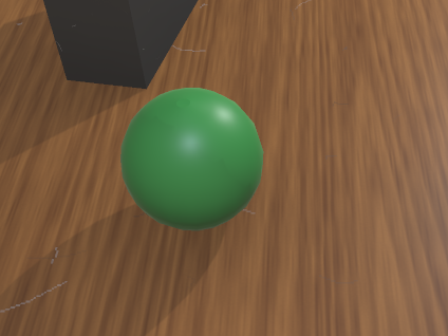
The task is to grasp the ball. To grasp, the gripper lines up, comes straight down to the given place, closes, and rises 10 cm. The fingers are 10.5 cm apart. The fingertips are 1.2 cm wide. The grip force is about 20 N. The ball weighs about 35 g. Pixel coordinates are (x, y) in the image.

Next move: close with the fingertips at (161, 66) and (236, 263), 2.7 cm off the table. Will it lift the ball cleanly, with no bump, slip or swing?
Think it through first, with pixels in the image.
Way in: clear.
The fingers overlap it by 2.1 cm from their tips.
Width at the pads: 4.7 cm
Once gripped, the pads press on it about 10° from head-on.
Weight: about 35 g
Center of mass: (192, 159), 0.1 cm horizontally from the middle of where it's gripped
The pads can hold that.
Answer: Yes
